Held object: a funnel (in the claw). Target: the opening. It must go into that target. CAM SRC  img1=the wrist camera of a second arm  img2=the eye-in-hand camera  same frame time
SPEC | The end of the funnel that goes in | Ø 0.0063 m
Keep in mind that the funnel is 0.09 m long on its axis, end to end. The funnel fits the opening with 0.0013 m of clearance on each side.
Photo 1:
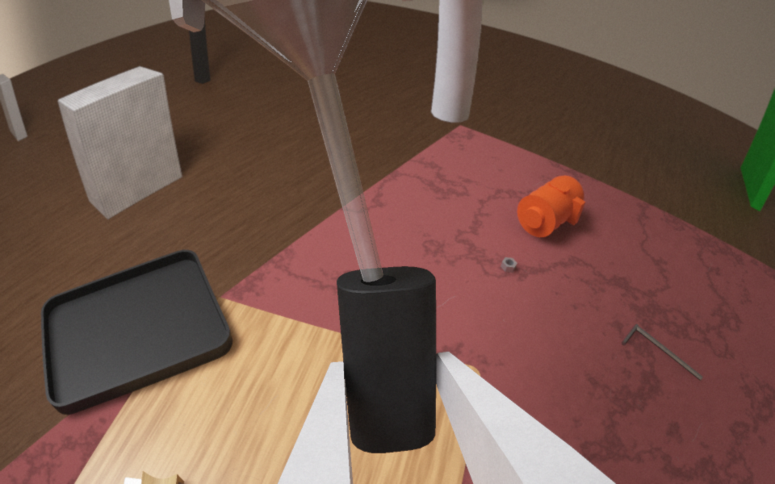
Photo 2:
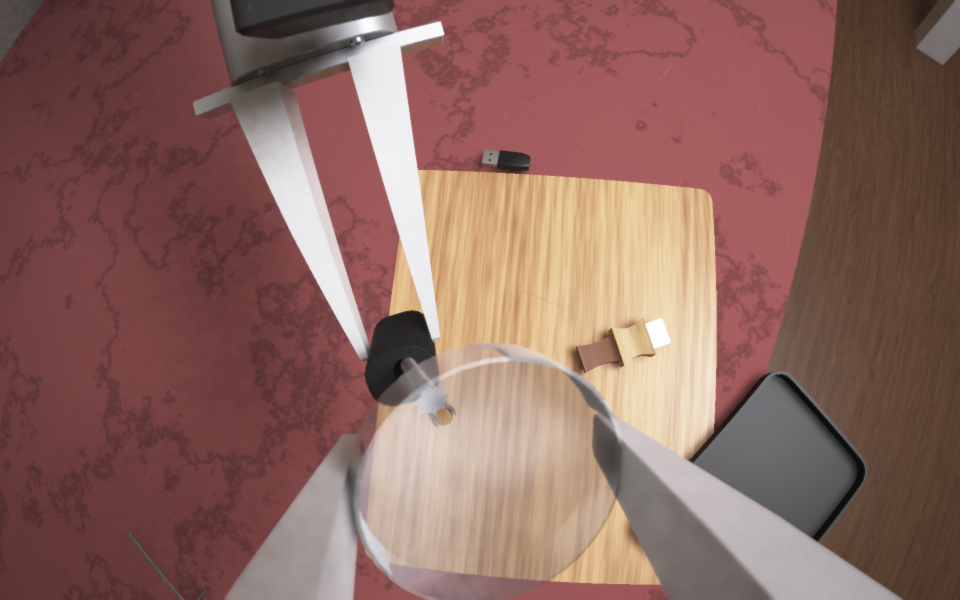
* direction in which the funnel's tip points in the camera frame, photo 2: [-0.28, -0.14, 0.95]
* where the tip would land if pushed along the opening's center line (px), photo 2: [408, 363]
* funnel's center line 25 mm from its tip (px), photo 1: [347, 177]
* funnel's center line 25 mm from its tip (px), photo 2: [423, 387]
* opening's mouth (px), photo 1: [378, 280]
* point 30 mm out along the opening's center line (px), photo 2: [405, 407]
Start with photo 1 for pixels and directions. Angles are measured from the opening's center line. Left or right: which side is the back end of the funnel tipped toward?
Left
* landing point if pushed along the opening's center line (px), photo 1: [373, 283]
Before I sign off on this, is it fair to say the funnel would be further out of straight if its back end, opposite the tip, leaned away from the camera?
No
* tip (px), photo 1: [373, 277]
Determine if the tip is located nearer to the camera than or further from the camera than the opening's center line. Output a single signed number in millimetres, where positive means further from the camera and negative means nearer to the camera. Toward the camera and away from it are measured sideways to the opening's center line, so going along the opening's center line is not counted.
-2.3
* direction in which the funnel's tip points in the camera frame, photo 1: [0.24, 0.94, 0.24]
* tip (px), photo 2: [408, 365]
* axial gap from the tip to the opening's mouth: 1.4 mm
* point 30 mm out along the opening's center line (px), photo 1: [372, 158]
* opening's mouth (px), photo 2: [406, 370]
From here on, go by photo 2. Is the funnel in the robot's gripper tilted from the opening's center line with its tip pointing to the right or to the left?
left
